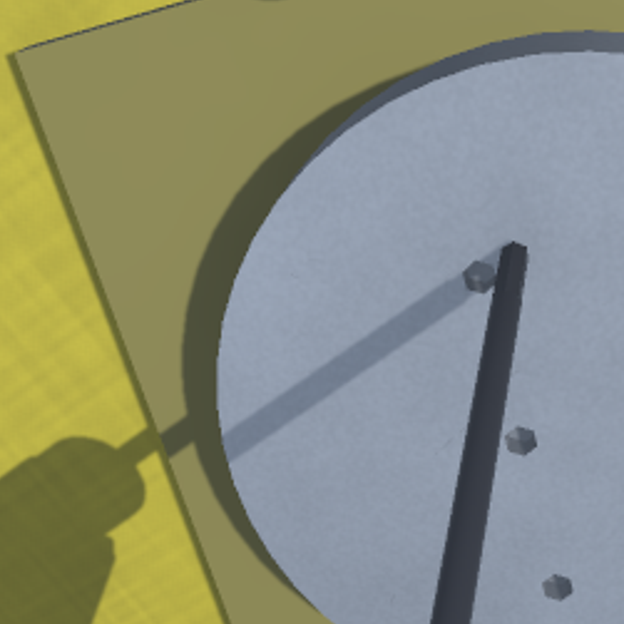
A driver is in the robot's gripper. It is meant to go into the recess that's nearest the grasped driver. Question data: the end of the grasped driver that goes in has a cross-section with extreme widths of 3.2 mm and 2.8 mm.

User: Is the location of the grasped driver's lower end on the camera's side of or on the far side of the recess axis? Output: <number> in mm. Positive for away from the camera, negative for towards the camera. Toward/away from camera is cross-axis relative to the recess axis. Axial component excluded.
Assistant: -3.6
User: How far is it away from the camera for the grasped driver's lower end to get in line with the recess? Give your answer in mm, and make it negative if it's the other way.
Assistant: 3.6
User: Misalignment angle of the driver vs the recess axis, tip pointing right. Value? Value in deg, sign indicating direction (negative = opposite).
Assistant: 0
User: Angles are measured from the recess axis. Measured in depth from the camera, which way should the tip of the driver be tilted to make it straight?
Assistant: Away from the camera
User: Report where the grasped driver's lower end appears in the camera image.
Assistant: (515, 252)
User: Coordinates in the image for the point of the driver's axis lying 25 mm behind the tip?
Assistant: (490, 391)
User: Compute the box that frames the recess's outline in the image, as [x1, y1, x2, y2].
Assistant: [462, 260, 496, 293]
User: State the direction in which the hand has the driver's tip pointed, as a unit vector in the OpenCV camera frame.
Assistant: [0.18, -0.66, 0.73]
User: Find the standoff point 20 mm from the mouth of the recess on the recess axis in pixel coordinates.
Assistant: (465, 345)
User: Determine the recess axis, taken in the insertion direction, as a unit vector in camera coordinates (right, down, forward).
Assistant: [0.15, -0.47, 0.87]
